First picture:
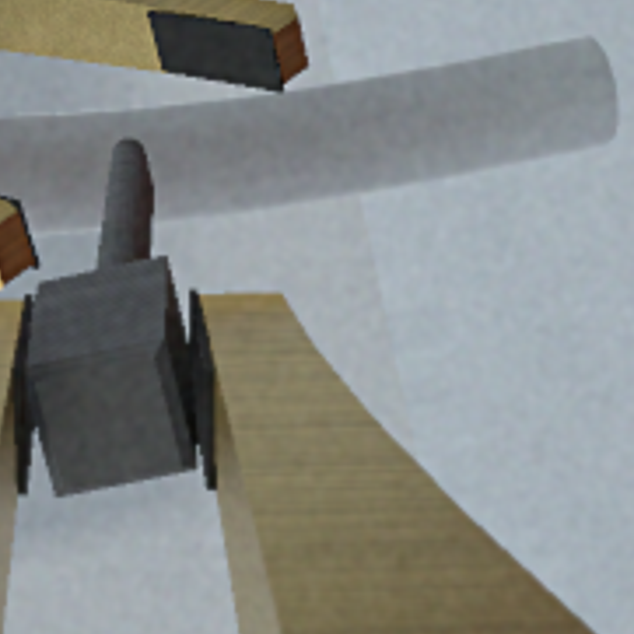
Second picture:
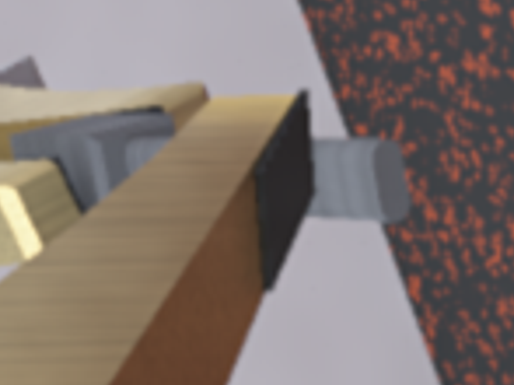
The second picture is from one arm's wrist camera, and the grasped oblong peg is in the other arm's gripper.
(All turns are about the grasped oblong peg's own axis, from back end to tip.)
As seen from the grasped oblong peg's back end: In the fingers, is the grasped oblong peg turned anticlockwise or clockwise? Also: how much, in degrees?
anticlockwise, 12°

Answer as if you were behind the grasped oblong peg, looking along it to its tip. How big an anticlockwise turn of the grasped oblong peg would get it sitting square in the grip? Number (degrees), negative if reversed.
-12
